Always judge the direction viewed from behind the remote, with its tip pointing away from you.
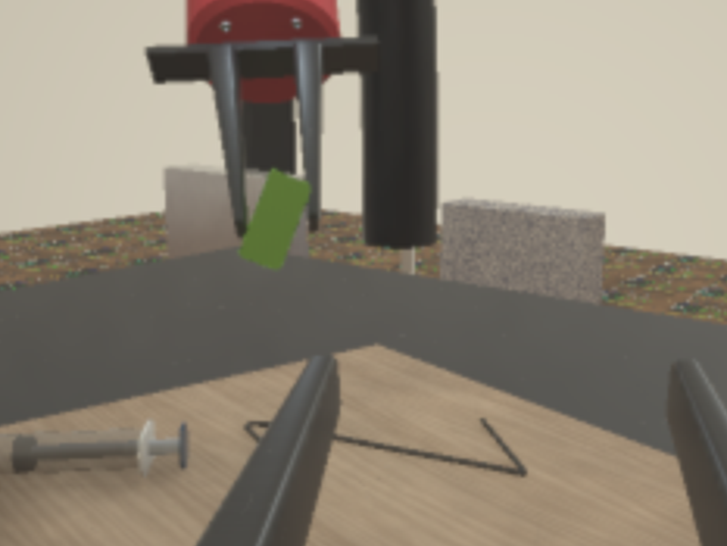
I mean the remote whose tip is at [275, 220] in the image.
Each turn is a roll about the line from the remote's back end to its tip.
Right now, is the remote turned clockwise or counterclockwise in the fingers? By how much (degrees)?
Counterclockwise, 26 degrees
